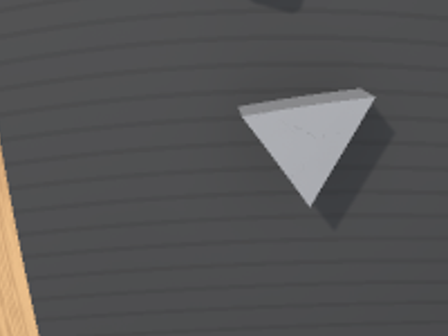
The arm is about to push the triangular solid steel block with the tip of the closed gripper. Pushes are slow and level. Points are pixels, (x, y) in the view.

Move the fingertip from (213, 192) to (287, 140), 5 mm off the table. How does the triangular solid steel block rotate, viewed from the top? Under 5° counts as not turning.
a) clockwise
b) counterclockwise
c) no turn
c

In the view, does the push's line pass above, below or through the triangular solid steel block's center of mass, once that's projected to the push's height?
Through it

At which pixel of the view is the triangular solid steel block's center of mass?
(304, 134)

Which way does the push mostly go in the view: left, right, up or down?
right
